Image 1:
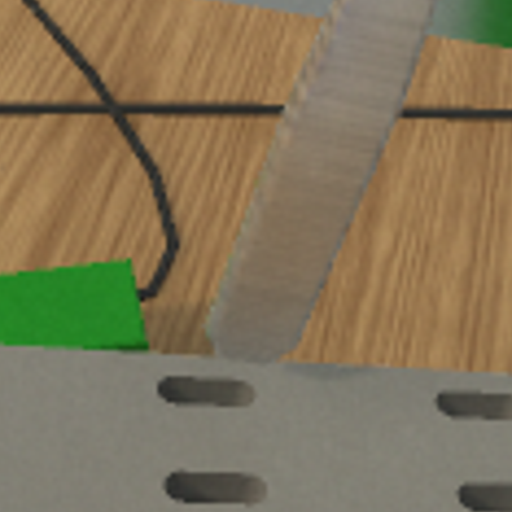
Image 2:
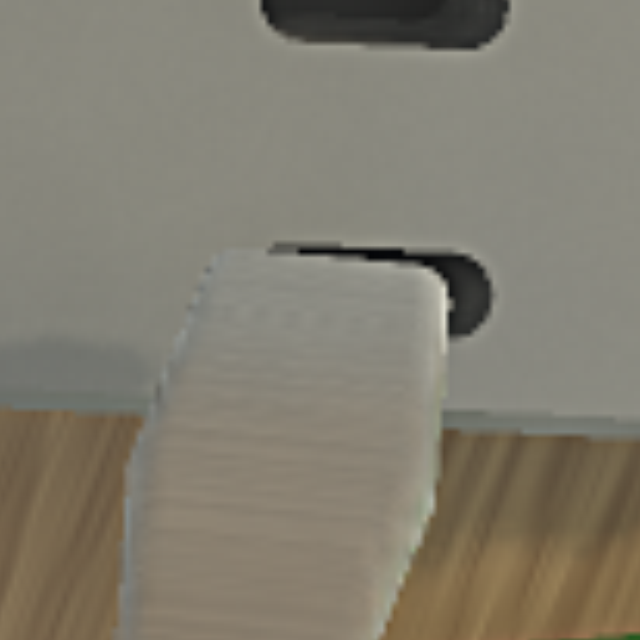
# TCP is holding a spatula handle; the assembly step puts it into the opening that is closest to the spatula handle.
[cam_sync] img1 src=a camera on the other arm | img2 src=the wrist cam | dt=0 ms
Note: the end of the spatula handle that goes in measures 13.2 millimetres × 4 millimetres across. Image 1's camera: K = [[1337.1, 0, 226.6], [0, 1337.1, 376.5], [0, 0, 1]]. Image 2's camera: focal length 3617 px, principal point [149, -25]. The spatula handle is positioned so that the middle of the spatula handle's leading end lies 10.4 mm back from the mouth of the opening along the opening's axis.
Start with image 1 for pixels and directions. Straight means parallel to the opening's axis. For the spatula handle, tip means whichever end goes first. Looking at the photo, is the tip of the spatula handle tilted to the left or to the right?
To the left.
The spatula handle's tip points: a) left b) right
a
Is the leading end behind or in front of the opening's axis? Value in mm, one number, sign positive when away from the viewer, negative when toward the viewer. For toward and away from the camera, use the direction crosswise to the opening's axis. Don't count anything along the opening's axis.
-0.9
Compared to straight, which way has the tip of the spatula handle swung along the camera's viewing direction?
Toward the camera
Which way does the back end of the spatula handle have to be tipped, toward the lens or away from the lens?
Toward the lens
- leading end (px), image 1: [242, 355]
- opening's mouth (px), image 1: [206, 391]
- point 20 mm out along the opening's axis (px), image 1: [233, 296]
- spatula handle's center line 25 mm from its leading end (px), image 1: [300, 213]
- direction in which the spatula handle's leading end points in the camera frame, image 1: [-0.28, 0.69, 0.66]
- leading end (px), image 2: [329, 277]
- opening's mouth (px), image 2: [369, 292]
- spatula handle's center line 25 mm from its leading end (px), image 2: [303, 385]
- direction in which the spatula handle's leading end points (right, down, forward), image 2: [0.10, -0.12, 0.99]
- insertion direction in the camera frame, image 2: [-0.01, -0.04, 1.00]
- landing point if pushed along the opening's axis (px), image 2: [317, 256]
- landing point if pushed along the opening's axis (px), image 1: [228, 403]
